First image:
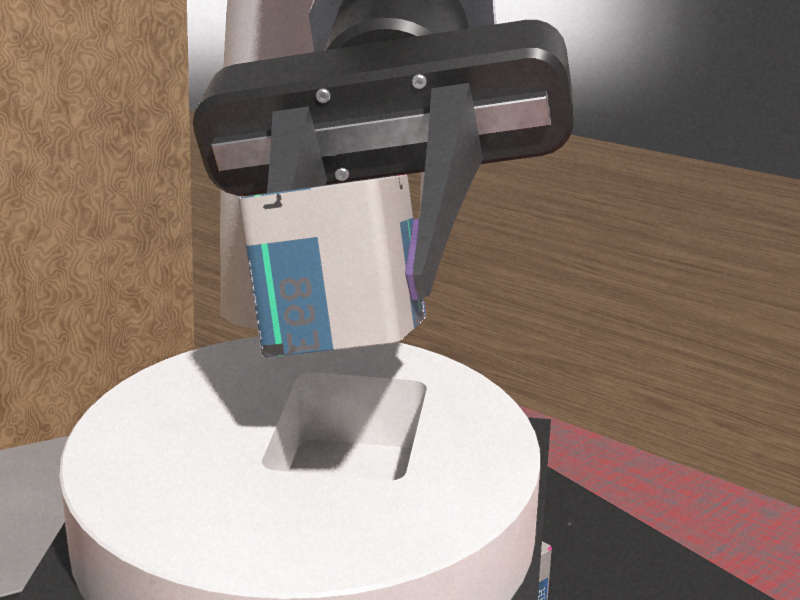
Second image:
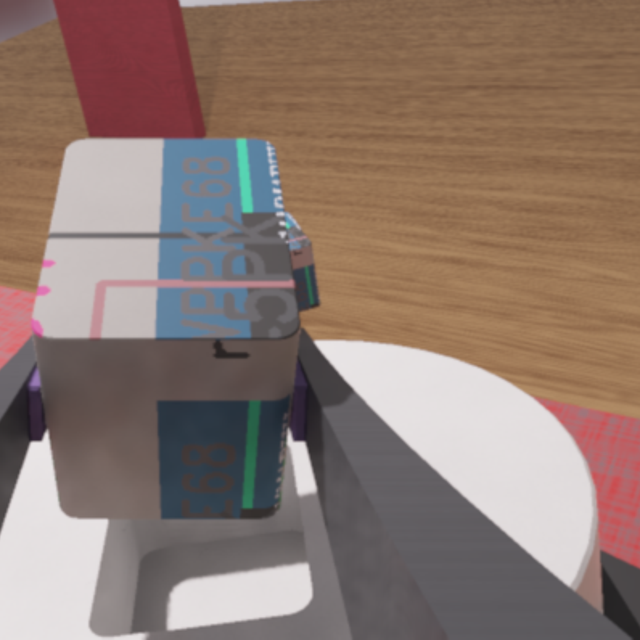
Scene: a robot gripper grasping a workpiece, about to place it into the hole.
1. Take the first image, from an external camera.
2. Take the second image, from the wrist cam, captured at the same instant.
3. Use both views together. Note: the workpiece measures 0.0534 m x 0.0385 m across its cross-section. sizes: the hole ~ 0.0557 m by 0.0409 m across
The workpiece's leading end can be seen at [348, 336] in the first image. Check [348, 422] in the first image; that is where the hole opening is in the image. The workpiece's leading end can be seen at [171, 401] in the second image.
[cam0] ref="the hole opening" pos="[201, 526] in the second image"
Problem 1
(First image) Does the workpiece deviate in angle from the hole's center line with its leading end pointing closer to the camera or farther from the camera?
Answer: closer
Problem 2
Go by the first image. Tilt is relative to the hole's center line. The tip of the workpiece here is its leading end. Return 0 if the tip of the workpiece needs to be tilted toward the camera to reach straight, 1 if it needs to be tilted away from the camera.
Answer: 1
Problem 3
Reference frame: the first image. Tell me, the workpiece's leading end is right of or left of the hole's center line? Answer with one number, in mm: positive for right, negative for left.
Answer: 0.2
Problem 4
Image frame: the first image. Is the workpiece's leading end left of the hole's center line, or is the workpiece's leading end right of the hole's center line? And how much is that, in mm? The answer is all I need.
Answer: 0.2 mm right
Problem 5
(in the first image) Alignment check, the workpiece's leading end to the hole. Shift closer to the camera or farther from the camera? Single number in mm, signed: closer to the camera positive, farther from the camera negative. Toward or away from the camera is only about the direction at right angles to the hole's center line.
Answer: -0.4
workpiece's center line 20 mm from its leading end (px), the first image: [338, 266]
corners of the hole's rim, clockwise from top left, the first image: [299, 371], [428, 381], [403, 482], [258, 469]
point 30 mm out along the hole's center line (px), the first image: [347, 332]
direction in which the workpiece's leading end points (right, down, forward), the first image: [0.13, 0.99, 0.10]
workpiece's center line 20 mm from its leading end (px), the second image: [170, 326]
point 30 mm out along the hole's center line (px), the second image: [172, 397]
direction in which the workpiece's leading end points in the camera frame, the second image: [0.00, 0.78, 0.63]
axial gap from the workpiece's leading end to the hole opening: 29.1 mm
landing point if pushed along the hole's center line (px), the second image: [200, 525]
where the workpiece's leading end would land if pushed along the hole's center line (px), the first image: [348, 423]
